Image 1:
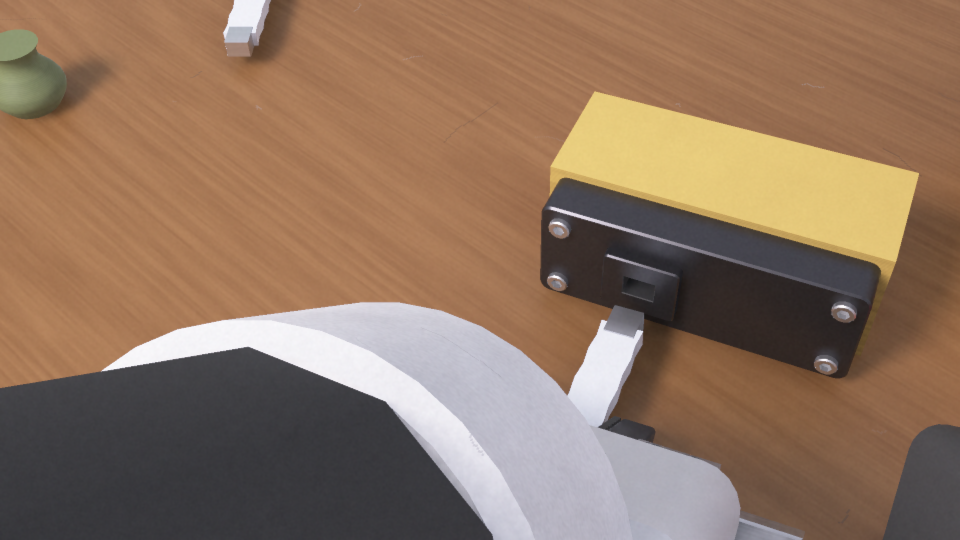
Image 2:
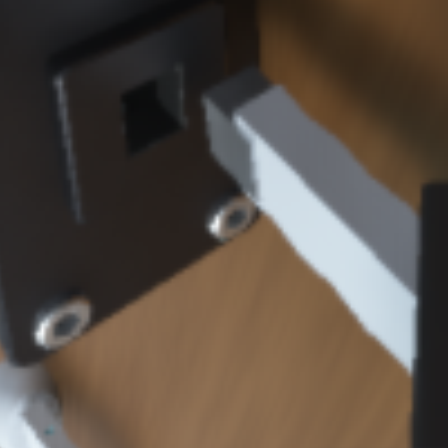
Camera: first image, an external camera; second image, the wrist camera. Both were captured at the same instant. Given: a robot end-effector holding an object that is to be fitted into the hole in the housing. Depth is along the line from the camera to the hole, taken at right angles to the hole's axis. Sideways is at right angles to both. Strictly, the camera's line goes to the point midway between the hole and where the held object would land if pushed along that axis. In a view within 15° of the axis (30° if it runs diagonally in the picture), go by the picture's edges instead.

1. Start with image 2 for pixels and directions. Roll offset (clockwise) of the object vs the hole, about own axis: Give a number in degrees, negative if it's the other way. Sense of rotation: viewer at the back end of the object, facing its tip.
-3
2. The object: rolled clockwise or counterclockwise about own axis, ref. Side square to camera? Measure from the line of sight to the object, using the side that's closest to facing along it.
Clockwise
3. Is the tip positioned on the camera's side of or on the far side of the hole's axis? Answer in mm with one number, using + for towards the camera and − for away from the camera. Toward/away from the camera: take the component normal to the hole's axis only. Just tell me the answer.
-3.3
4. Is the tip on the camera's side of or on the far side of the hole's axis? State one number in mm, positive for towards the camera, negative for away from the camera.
-3.3
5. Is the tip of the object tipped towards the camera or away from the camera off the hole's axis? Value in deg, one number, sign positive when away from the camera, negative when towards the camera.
0
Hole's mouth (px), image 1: [638, 289]
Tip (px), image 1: [629, 316]
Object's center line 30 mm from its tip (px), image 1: [588, 406]
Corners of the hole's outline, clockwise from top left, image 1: [623, 276], [654, 285], [652, 301], [622, 292]
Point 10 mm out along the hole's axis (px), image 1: [625, 317]
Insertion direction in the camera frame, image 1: [0.41, -0.68, 0.61]
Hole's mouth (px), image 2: [153, 112]
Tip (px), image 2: [231, 107]
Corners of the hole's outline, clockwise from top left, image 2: [122, 94], [178, 66], [183, 128], [129, 158]
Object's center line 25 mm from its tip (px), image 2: [388, 268]
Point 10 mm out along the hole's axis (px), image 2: [205, 171]
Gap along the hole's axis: 3.9 mm
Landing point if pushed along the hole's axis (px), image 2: [211, 86]
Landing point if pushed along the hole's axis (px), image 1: [634, 305]
